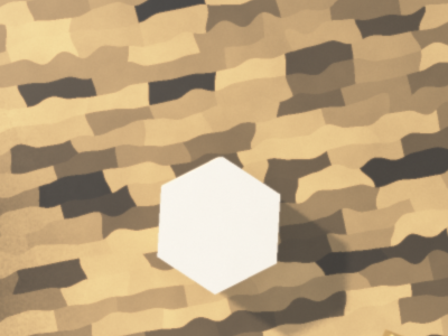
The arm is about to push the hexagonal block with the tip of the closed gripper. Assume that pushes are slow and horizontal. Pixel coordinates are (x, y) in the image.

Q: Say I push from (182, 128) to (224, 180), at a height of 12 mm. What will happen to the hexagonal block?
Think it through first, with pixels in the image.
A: In the image, it goes mostly down.
The center of mass is at (216, 222).
The push's line passes right of the center of mass.
Pushing down, right of the center of mass, turns it clockwise.
Answer: It slides, and turns clockwise by about 25° (seen from above).
